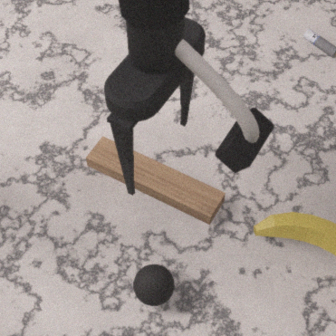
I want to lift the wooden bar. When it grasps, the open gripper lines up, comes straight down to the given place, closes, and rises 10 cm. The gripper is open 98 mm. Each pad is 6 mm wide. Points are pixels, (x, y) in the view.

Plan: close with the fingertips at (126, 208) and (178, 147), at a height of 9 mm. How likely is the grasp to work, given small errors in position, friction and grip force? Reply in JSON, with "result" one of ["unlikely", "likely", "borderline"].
{"result": "likely"}
